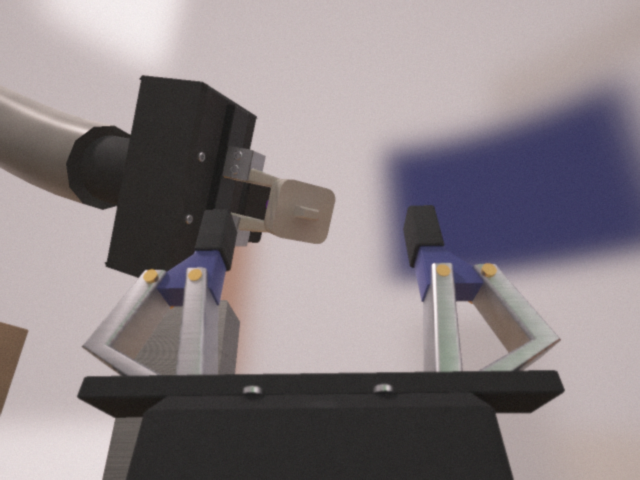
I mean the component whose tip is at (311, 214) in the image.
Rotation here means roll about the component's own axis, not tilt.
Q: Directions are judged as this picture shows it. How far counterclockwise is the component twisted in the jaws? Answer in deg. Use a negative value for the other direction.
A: 0
